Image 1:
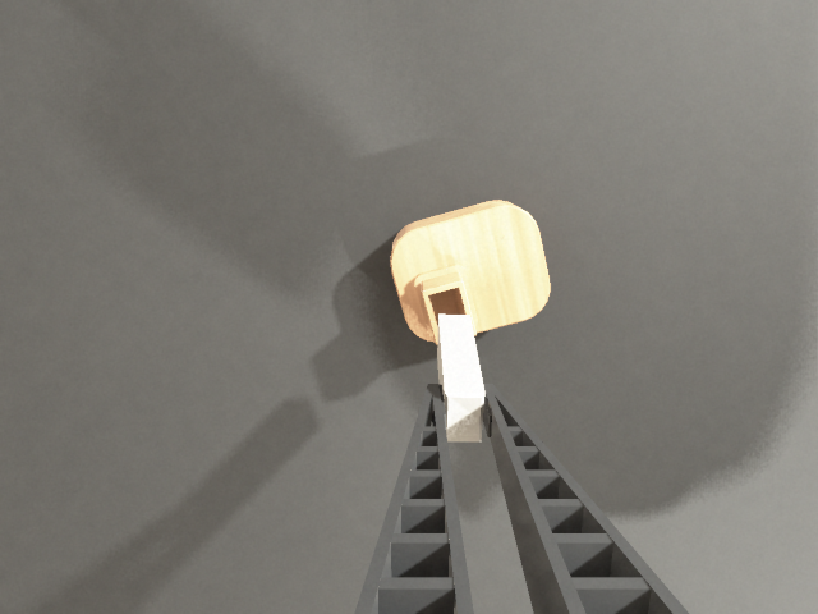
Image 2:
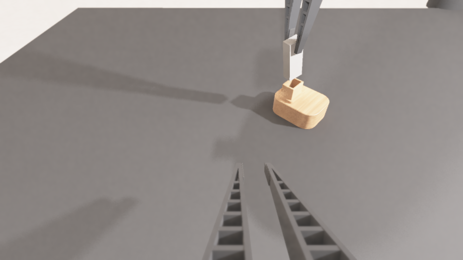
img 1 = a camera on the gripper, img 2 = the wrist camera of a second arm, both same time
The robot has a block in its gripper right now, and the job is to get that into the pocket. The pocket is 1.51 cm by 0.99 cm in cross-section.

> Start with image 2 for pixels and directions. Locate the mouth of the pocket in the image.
(293, 83)

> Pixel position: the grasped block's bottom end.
(292, 76)

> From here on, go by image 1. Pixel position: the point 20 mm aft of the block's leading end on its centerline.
(457, 373)

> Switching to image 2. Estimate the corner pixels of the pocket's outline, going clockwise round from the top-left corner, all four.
(284, 84), (293, 77), (301, 81), (293, 88)

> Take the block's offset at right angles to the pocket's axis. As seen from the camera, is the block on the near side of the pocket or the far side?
near

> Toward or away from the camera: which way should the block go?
Away from the camera

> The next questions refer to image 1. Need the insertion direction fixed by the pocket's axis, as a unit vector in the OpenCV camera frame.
[0.00, -0.28, 0.96]

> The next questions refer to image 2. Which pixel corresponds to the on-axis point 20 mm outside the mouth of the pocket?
(296, 65)

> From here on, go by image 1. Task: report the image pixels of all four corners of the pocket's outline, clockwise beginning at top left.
(427, 295), (459, 287), (470, 332), (440, 340)

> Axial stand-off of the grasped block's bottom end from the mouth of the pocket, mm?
9 mm

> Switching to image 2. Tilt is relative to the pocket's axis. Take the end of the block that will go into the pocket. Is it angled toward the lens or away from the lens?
Away from the lens

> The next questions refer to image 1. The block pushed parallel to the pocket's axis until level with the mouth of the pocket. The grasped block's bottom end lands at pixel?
(450, 324)

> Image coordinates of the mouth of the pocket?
(449, 314)

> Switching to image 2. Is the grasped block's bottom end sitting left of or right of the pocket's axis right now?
left

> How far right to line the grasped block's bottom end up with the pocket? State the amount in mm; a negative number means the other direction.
2

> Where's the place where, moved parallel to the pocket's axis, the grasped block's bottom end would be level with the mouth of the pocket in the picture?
(290, 84)

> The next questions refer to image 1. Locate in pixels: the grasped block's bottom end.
(453, 334)

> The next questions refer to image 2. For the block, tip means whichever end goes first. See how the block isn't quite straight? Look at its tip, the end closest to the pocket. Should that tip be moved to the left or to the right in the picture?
Left

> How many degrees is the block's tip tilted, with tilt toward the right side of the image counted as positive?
8°

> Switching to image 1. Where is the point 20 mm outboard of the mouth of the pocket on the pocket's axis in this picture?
(454, 335)

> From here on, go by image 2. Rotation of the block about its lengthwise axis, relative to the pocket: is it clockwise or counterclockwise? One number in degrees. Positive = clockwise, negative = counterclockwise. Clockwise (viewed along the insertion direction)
16

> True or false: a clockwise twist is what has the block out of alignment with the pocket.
True

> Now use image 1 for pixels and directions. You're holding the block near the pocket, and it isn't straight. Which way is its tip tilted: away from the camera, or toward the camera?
toward
